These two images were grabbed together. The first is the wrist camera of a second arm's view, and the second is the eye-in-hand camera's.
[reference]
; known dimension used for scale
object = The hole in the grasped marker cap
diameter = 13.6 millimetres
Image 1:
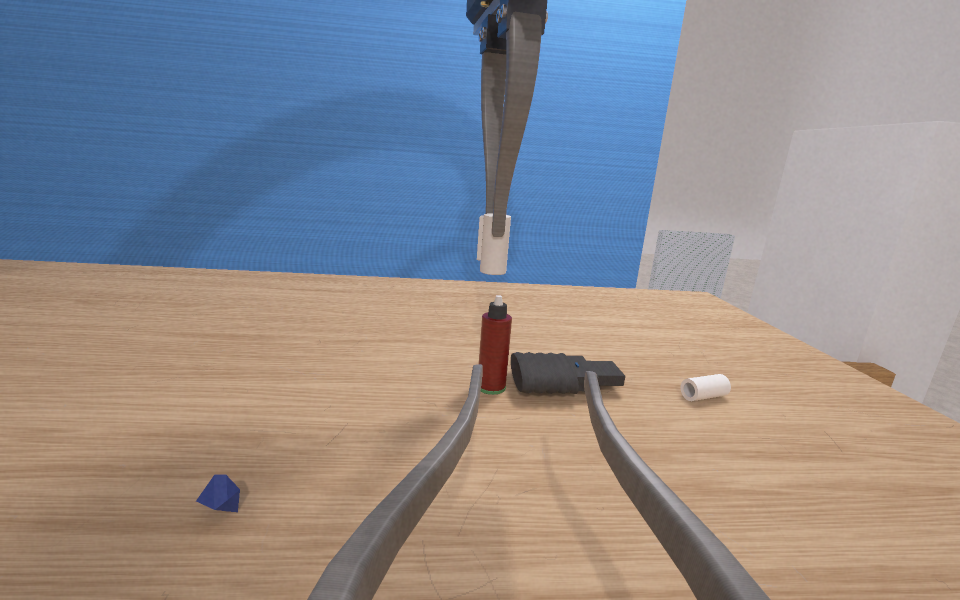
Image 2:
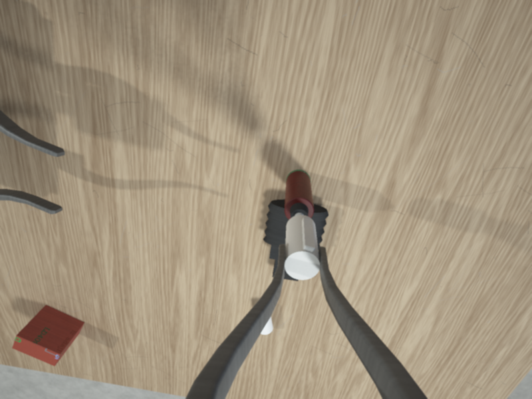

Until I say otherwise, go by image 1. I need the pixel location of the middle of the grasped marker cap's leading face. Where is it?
x=492, y=271
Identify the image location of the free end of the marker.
x=498, y=296
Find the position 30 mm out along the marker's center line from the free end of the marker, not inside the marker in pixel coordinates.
x=502, y=249
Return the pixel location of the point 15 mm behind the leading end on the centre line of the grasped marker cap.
x=494, y=247
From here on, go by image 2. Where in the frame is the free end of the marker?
x=299, y=221
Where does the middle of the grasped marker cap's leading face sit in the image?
x=300, y=227
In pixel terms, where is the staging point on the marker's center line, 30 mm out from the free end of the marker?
x=300, y=249
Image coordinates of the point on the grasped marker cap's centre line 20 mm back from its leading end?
x=301, y=247
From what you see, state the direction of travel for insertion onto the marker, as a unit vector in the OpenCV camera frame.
[0.08, -0.44, 0.90]
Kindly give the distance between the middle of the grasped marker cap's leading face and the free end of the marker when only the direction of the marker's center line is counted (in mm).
15.7
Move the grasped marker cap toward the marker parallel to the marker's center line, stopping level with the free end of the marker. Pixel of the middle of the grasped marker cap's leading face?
x=300, y=213
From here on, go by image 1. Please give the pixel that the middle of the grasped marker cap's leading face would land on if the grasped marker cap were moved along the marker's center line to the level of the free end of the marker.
x=491, y=296
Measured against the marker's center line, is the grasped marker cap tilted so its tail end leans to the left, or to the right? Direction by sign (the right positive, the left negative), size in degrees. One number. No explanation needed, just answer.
0
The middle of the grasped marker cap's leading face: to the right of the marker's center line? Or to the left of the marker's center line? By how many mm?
5.0 mm left
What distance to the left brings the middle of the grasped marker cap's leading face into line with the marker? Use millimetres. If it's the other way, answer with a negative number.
-5.0
